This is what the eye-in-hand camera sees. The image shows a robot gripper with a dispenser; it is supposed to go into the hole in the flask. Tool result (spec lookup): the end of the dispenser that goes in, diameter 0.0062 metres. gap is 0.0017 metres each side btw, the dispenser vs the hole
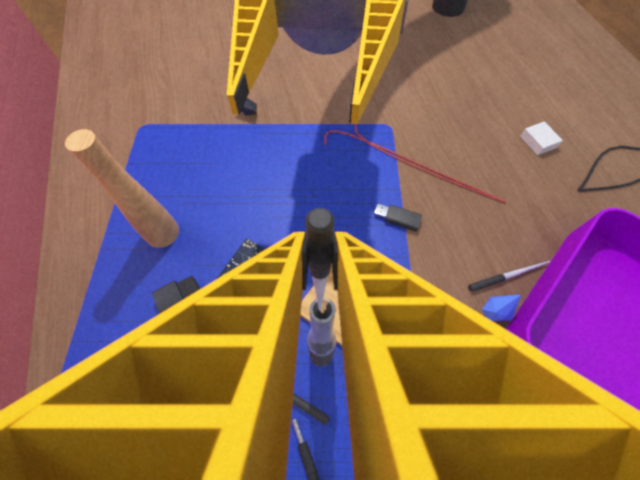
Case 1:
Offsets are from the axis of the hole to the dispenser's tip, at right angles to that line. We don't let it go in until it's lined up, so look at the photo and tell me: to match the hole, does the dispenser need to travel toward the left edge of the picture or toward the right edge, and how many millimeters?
Toward the right edge, 1 mm
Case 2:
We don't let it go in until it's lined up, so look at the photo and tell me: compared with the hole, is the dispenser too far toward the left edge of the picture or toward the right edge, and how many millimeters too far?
Toward the left edge, 1 mm
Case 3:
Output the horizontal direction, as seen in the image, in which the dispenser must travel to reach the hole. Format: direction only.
right
